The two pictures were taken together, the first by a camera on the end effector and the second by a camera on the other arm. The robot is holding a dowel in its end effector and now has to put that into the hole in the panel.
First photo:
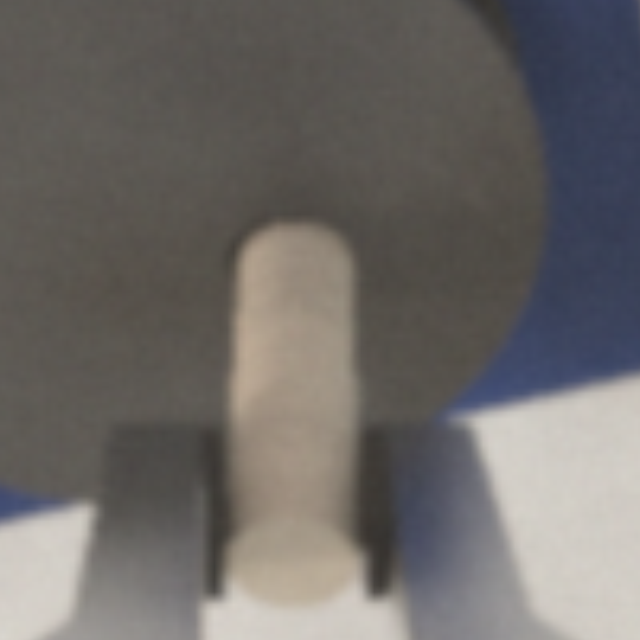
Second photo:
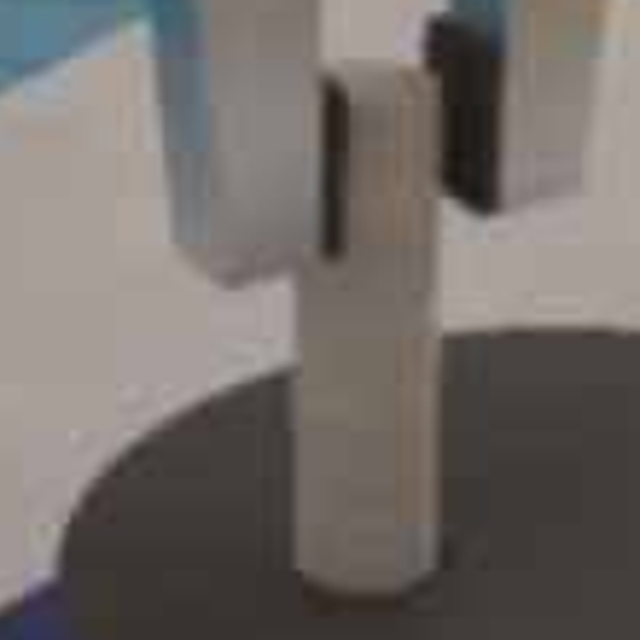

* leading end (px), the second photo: [367, 557]
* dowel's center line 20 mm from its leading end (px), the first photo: [294, 386]
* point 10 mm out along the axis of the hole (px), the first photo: [287, 320]
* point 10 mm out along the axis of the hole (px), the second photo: [376, 460]
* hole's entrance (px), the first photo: [284, 262]
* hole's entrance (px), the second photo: [381, 558]
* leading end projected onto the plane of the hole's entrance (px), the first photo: [295, 263]
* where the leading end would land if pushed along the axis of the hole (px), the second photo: [367, 562]

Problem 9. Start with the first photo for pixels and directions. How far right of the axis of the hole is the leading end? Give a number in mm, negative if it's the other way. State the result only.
+1.3

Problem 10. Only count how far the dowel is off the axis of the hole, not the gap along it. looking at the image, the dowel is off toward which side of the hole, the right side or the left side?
the right side

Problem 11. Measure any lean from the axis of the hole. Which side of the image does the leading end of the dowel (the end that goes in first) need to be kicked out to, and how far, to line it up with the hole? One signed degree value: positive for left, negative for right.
3°

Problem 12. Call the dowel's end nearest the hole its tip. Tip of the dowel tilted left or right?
Right
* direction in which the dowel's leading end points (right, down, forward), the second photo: [-0.03, 0.91, 0.42]
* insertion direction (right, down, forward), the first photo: [-0.01, -0.61, 0.79]
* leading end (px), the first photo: [295, 266]
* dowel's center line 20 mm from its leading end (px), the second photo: [365, 354]
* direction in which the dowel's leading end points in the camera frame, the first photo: [0.04, -0.61, 0.79]

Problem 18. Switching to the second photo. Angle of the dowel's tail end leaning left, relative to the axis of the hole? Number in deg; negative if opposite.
-2

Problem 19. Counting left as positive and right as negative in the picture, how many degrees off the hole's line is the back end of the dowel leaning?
-2°
